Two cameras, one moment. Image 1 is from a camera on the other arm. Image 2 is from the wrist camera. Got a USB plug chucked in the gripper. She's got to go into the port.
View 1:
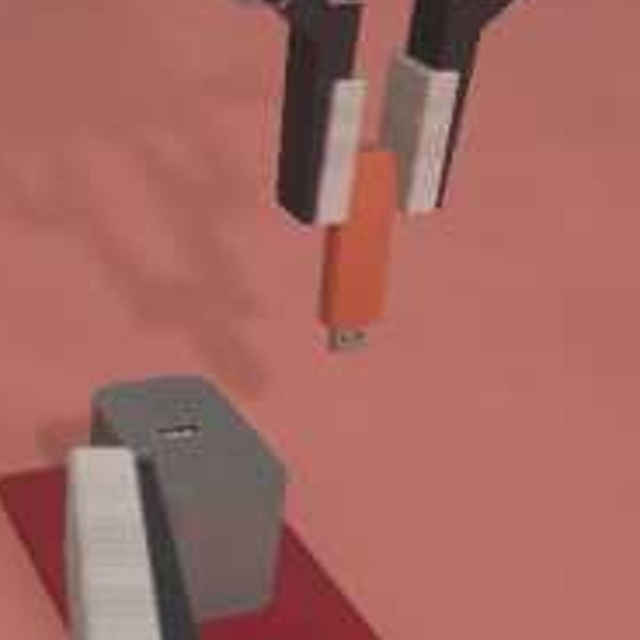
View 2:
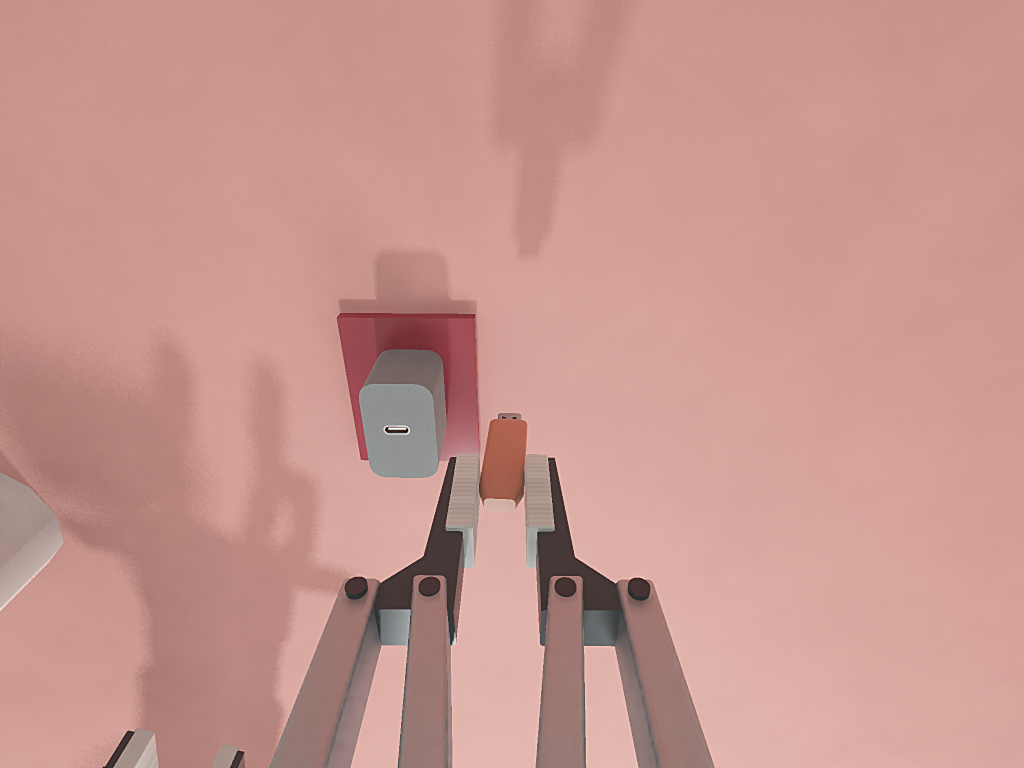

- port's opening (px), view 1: [178, 430]
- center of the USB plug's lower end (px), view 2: [509, 415]
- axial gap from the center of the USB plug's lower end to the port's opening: 6.4 mm
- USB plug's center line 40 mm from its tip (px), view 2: [501, 491]
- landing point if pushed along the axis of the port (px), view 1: [342, 374]
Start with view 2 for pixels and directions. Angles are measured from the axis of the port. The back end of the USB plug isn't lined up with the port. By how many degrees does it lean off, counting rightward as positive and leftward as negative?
-3°
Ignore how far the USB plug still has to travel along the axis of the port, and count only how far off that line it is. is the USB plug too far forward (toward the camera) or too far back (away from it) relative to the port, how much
too far forward, 19.3 mm
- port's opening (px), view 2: [396, 430]
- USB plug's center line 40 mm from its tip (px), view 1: [364, 173]
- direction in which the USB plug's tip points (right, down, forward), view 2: [0.06, -0.48, 0.87]
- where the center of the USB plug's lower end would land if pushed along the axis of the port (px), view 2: [510, 406]
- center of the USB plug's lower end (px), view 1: [346, 348]
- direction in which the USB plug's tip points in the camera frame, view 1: [0.03, 0.89, 0.46]
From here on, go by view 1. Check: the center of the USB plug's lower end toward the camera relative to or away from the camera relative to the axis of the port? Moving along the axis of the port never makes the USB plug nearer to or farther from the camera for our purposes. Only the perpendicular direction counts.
away
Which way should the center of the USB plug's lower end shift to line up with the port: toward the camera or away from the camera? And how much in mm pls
toward, 30.7 mm
